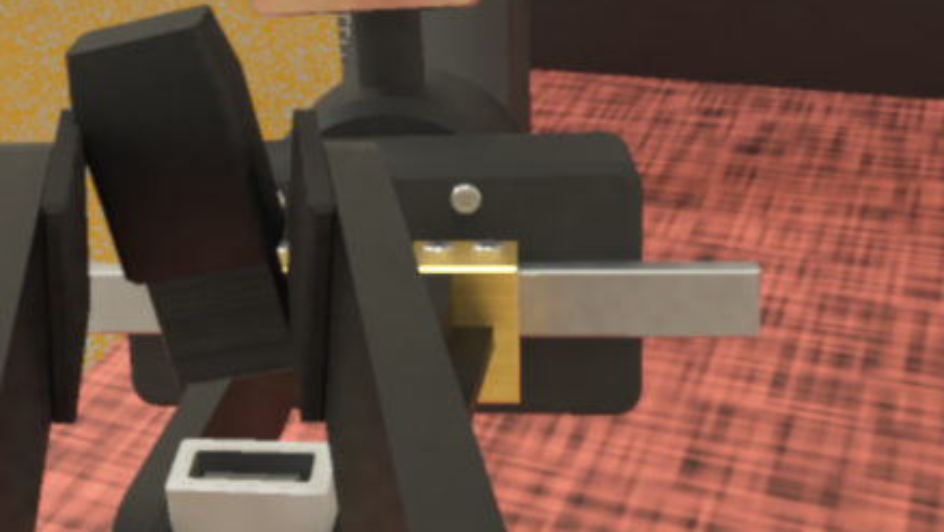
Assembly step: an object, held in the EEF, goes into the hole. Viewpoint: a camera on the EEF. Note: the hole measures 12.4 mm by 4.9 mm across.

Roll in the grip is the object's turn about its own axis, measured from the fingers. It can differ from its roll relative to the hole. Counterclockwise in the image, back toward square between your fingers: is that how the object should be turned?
Yes
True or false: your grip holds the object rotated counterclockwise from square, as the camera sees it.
False
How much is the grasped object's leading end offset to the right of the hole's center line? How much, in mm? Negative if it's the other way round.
0.2
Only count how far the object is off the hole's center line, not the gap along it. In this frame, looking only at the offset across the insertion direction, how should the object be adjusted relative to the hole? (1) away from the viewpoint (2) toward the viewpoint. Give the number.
1
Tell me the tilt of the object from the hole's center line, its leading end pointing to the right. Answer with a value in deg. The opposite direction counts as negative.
10
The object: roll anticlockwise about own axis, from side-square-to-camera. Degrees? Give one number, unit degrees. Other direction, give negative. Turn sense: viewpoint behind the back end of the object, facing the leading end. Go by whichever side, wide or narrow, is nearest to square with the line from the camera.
-17
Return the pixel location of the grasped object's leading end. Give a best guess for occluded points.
[242, 366]
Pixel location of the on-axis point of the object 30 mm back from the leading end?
[151, 73]
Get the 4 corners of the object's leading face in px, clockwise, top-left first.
[187, 364], [306, 344], [301, 369], [178, 388]
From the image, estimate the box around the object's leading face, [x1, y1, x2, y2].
[178, 344, 306, 388]
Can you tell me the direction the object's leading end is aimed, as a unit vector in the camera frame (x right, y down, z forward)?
[0.28, 0.90, 0.35]
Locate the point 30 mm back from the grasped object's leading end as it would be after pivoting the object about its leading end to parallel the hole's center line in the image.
[208, 68]
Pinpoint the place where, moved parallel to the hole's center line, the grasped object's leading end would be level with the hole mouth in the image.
[255, 474]
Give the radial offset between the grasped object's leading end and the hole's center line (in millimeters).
1.5 mm
